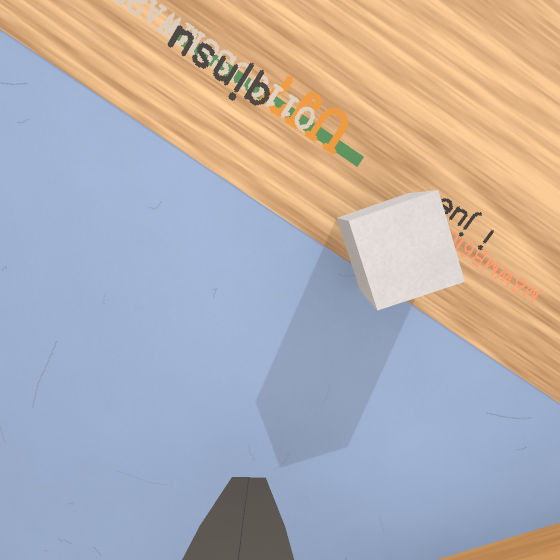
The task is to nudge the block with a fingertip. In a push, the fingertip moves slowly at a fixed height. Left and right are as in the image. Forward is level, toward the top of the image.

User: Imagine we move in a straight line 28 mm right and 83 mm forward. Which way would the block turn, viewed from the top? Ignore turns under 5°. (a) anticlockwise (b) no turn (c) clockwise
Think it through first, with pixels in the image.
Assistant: The push goes from (250, 491) to (360, 182).
In the image, it goes mostly up.
The center of mass is at (394, 246).
The push's line passes left of the center of mass.
Pushing up, left of the center of mass, turns it clockwise.
Answer: c
